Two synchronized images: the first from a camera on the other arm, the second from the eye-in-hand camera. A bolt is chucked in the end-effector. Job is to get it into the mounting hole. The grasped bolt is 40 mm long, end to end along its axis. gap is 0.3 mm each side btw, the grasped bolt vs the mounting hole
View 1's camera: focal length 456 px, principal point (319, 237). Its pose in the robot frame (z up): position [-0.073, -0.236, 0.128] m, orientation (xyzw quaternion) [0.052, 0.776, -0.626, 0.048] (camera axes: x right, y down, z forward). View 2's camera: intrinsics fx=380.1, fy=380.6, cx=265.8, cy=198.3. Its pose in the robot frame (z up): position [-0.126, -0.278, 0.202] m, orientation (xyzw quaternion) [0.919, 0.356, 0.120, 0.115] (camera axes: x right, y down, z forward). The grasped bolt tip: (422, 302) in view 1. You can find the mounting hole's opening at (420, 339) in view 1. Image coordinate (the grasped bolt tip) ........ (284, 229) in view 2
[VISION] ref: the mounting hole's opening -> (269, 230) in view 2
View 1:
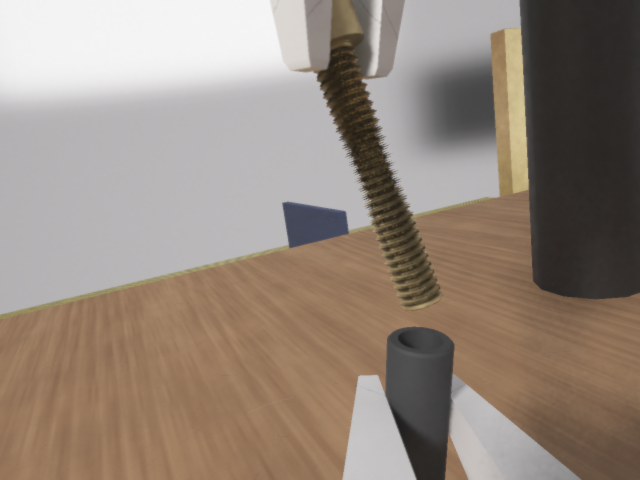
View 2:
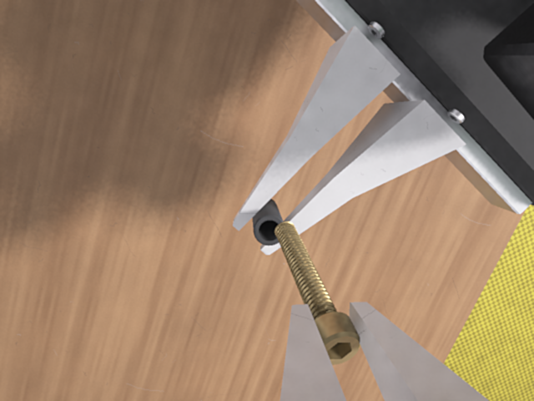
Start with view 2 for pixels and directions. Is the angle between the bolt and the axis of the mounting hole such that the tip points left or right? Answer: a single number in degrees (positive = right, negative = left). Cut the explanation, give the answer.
-4
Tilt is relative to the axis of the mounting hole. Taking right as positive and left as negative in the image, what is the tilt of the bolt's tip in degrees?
-4°
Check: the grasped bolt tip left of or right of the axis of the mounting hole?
right
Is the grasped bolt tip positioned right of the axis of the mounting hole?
yes
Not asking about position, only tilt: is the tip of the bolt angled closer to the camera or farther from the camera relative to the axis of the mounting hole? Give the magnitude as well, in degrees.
22 deg closer
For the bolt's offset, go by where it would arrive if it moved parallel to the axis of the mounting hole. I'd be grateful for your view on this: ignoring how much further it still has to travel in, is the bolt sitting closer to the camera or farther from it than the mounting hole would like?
closer
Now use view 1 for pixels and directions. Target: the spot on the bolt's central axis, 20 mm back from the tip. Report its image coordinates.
(371, 162)
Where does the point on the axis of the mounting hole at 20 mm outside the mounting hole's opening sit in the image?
(427, 205)
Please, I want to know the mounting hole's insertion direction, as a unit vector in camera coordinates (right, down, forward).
[0.00, 0.97, 0.23]
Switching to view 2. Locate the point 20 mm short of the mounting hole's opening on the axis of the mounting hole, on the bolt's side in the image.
(274, 252)
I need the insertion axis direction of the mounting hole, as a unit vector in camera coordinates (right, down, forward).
[-0.06, -0.19, 0.98]
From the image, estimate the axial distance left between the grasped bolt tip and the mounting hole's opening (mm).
7.6
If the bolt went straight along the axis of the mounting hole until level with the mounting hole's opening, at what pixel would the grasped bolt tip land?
(282, 222)
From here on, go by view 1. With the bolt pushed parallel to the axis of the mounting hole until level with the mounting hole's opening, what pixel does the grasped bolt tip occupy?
(419, 353)
